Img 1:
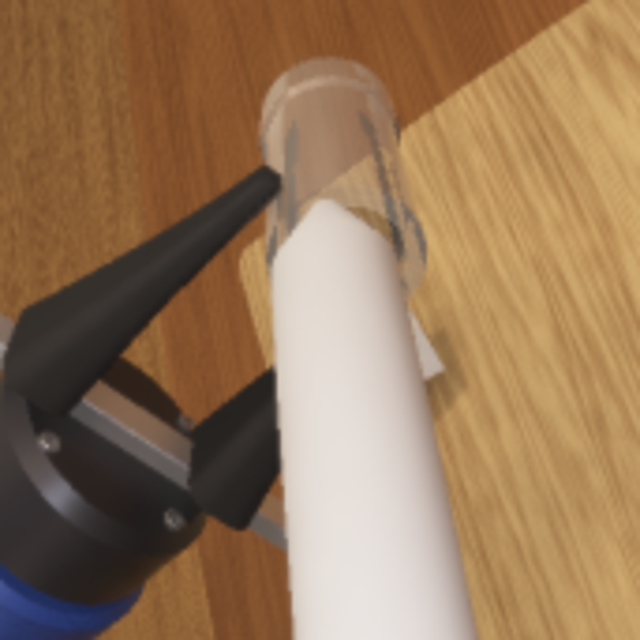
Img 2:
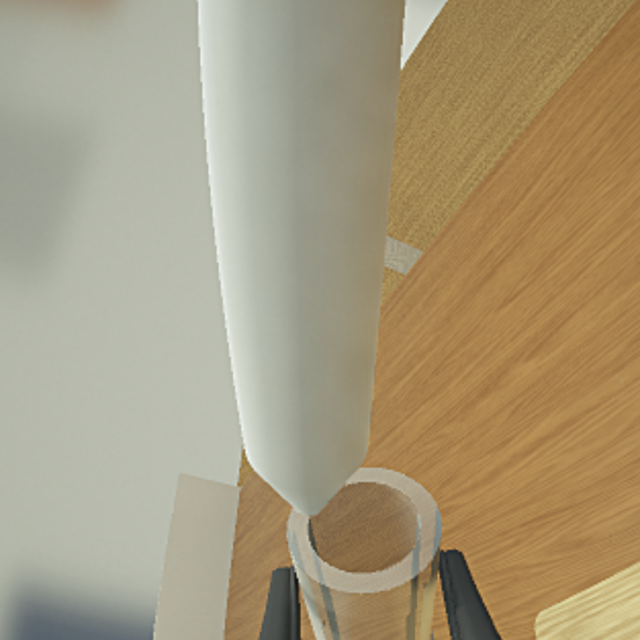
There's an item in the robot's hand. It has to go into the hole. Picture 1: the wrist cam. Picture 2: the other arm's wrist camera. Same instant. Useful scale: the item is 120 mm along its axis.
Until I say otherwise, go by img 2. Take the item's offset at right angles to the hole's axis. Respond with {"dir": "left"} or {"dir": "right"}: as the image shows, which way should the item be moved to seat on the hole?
{"dir": "right"}
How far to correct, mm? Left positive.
-10 mm
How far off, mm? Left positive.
10 mm
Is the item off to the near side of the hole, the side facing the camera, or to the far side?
far
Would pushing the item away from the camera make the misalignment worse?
Yes
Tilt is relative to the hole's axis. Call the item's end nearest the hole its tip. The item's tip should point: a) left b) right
b
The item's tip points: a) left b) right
a
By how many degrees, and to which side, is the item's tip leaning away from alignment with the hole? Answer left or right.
6 degrees, left
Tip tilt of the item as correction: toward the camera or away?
As correction, the tip should be tilted 4° toward the camera.
